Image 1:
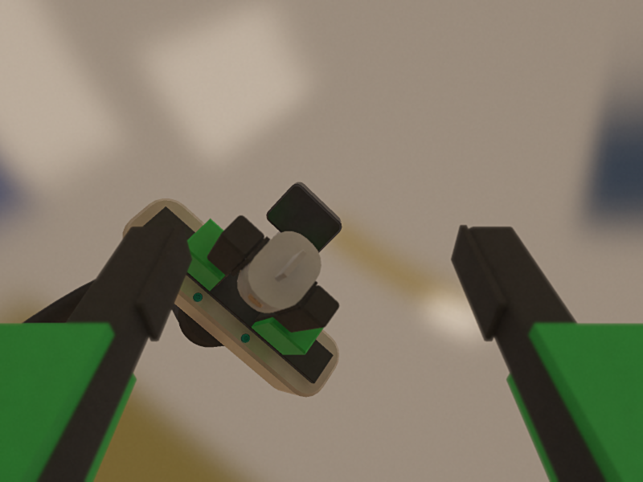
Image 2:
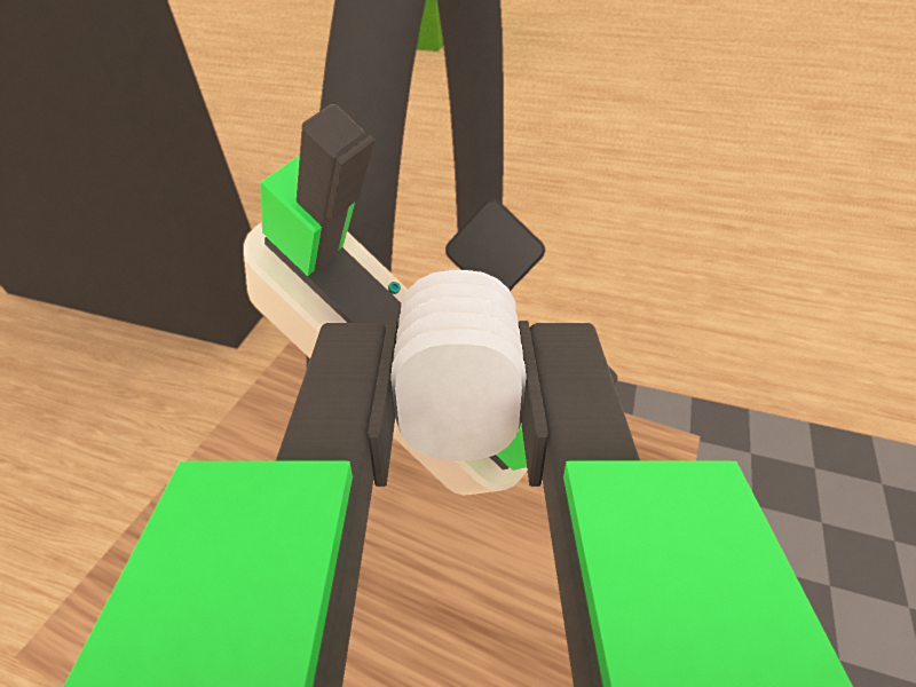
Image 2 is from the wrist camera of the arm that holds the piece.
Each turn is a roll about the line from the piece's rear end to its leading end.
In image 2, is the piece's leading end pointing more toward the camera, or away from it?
Away

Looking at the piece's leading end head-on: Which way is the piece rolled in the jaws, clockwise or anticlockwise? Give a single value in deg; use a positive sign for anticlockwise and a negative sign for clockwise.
-1
